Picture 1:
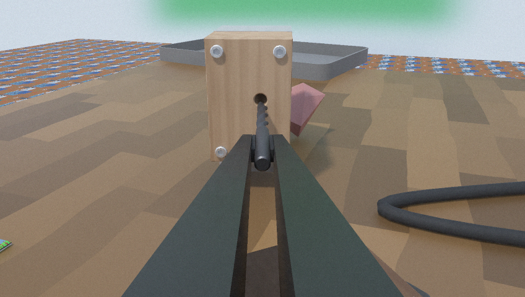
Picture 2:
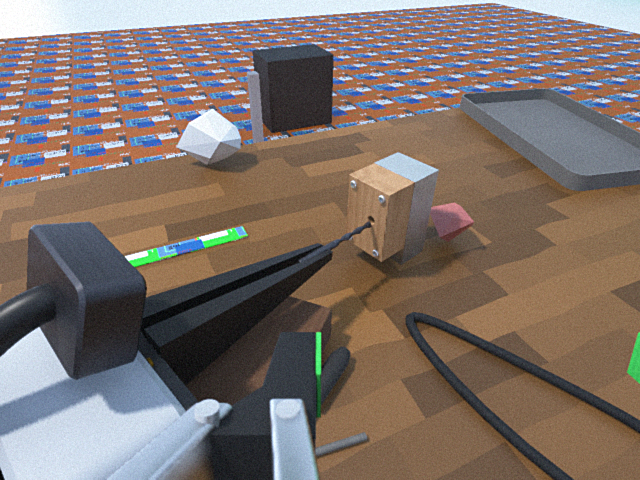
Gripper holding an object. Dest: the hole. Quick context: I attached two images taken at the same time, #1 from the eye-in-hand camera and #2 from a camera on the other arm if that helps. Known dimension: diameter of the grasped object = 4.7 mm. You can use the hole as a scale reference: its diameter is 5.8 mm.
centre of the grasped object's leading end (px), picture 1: (262, 106)
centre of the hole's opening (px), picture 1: (260, 100)
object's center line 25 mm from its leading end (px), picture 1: (262, 121)
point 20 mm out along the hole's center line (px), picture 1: (257, 113)
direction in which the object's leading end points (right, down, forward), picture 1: [0.00, -0.33, 0.95]
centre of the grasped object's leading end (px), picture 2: (370, 224)
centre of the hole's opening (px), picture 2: (371, 220)
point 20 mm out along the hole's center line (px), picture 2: (351, 230)
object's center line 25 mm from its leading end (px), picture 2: (346, 237)
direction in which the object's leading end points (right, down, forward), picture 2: [0.71, -0.38, 0.59]
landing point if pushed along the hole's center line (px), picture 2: (371, 223)
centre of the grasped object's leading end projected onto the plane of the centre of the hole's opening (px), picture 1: (262, 105)

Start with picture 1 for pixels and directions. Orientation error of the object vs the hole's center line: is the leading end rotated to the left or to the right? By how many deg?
2 deg left

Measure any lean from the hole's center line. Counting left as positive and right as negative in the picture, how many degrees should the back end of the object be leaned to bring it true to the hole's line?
2°

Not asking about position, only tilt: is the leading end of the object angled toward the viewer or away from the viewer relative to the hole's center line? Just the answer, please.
away

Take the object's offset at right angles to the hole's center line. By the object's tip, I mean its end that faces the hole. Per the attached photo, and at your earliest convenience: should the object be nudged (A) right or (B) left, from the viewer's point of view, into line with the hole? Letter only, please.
B

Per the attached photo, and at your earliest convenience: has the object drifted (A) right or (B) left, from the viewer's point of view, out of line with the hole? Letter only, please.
A

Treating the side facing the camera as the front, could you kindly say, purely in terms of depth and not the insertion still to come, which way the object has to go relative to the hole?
Toward the front

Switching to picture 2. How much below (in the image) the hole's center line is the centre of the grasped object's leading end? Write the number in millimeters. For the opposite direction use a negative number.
2.2

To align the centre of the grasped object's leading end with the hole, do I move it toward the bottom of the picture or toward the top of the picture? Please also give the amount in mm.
2.2 mm up
